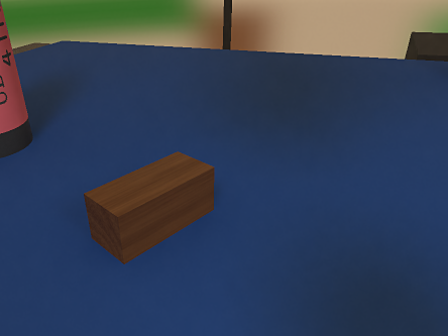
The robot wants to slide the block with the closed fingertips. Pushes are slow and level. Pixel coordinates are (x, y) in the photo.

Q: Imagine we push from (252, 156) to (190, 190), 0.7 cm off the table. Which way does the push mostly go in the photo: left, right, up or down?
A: left

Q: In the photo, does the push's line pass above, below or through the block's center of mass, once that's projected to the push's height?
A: Through it

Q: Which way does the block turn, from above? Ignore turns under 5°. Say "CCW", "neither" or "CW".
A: neither
